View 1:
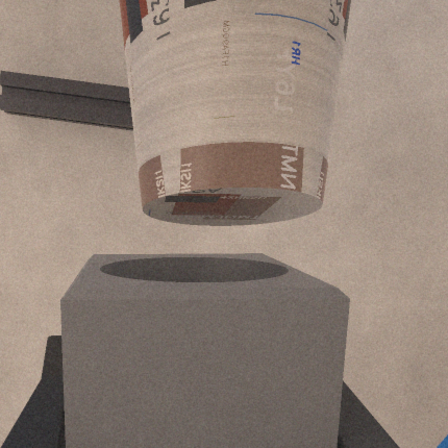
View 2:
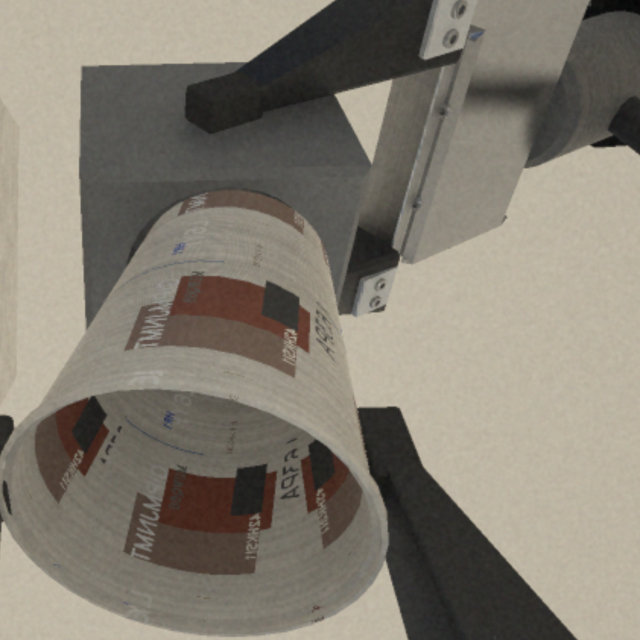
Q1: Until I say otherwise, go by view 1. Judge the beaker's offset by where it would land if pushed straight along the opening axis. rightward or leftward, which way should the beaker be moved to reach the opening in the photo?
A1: leftward
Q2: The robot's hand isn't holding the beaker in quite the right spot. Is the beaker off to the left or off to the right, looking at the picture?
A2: It's off to the right.
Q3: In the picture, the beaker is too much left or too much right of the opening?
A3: Too much right
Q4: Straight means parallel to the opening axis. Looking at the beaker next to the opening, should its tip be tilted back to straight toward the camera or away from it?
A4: Its tip should be tilted back away from the camera.
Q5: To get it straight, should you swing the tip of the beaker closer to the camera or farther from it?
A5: farther
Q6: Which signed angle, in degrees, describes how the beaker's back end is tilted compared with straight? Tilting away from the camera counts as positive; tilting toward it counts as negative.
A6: +14°
